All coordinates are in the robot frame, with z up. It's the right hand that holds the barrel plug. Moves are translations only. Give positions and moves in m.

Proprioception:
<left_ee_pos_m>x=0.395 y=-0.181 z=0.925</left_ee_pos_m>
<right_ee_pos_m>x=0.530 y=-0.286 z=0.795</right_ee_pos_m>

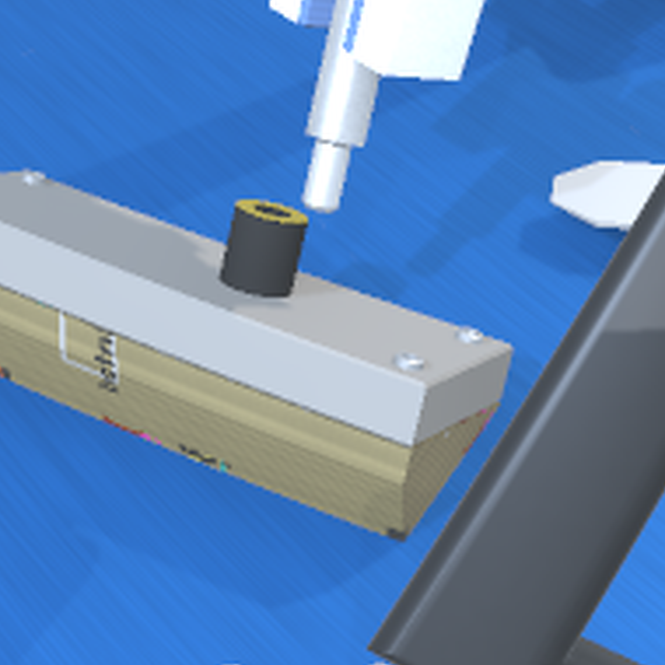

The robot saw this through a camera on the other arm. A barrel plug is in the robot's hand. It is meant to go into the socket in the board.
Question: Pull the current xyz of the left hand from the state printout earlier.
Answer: x=0.395 y=-0.181 z=0.925
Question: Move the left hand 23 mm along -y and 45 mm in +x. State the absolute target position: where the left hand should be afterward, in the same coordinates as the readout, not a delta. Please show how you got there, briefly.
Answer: Now at x=0.395 y=-0.181 z=0.925
Move by x=0.045 y=-0.023 z=0.000
x: 0.395 + 0.045 = 0.440
y: -0.181 - 0.023 = -0.204
z: 0.925 + 0.000 = 0.925
So: x=0.440 y=-0.204 z=0.925
